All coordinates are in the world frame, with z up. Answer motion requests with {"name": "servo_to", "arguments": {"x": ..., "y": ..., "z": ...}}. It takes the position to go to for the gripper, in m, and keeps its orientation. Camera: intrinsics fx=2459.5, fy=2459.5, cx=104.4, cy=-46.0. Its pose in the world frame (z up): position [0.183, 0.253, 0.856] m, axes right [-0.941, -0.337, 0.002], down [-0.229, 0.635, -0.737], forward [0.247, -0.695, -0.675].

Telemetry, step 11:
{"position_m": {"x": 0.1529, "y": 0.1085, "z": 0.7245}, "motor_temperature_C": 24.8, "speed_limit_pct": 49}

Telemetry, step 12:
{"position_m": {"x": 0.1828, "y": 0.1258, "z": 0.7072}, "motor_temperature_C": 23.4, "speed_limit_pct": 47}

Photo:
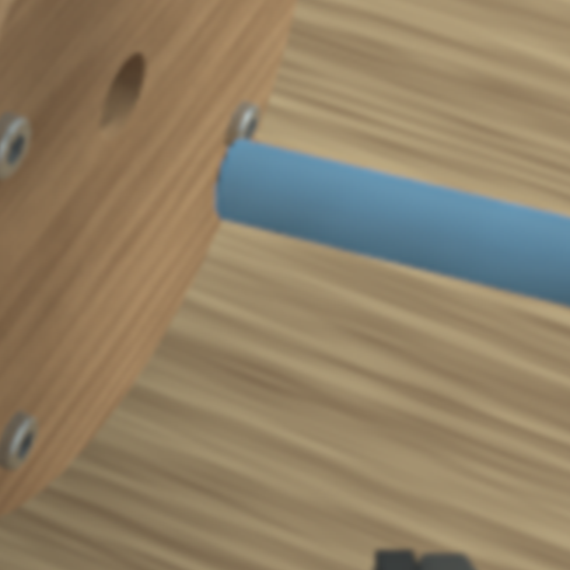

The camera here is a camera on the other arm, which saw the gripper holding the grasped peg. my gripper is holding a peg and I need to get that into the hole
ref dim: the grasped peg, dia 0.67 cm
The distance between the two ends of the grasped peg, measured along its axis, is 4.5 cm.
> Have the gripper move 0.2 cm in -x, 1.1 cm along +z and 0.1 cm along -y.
{"name": "servo_to", "arguments": {"x": 0.1808, "y": 0.1248, "z": 0.7182}}
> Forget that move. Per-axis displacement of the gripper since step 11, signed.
{"x": 0.0299, "y": 0.0173, "z": -0.0173}
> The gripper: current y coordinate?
0.1258
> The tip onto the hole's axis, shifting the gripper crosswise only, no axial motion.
{"name": "servo_to", "arguments": {"x": 0.1821, "y": 0.1218, "z": 0.7070}}
